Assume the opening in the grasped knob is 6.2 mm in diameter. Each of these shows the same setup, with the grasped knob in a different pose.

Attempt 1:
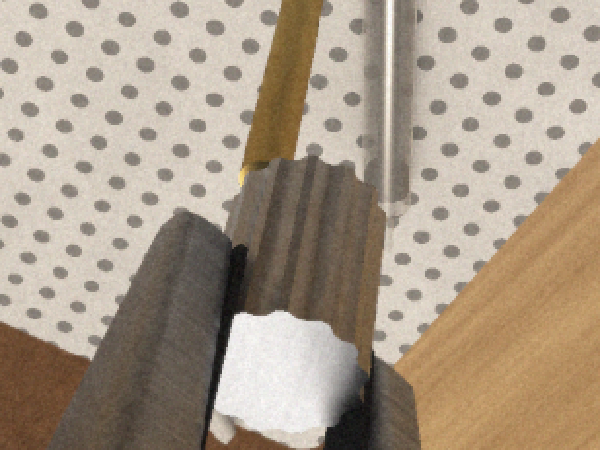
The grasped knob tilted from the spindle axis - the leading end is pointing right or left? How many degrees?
1.1° right
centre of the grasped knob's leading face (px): [309, 214]

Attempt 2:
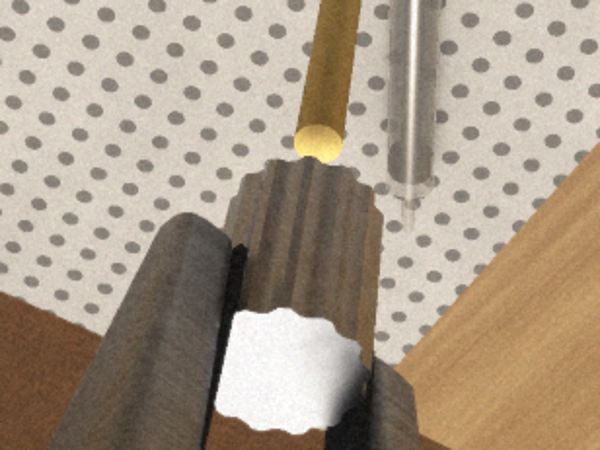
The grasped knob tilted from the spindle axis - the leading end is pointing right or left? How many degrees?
0.0°
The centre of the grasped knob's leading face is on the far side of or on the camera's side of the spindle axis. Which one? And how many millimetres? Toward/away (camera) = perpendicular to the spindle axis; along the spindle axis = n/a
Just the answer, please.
0.0 mm
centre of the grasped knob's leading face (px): [306, 216]

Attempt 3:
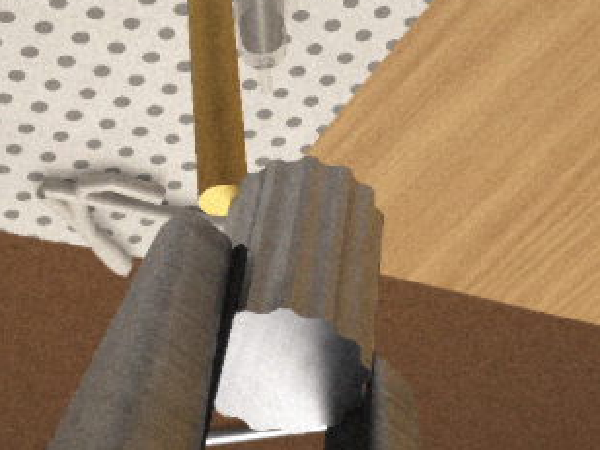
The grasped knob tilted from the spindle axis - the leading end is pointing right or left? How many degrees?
11.8° right
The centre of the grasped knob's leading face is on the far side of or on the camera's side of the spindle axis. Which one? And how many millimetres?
1.2 mm to the camera's side
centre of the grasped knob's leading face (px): [306, 216]

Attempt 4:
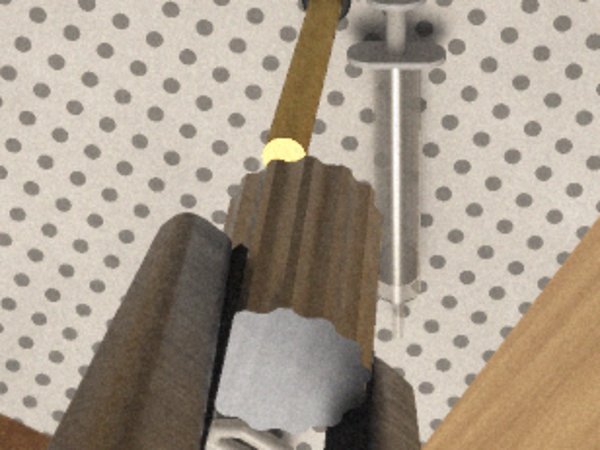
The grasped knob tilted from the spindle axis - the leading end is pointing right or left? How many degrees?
2.3° left
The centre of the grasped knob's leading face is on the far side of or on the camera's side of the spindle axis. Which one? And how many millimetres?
8.8 mm to the camera's side
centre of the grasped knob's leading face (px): [306, 216]
